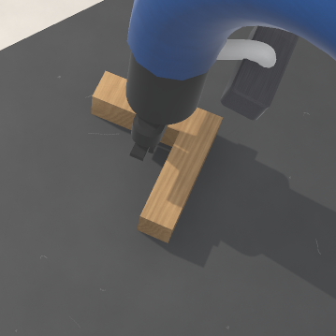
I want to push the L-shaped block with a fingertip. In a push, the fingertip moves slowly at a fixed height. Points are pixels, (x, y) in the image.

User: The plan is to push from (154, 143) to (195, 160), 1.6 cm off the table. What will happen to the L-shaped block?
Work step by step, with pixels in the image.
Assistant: In the image, it goes mostly right.
The center of mass is at (163, 146).
The push's line passes through the center of mass.
Pushing right, through the center of mass, slides it with almost no turn.
Answer: It slides along with almost no turn.
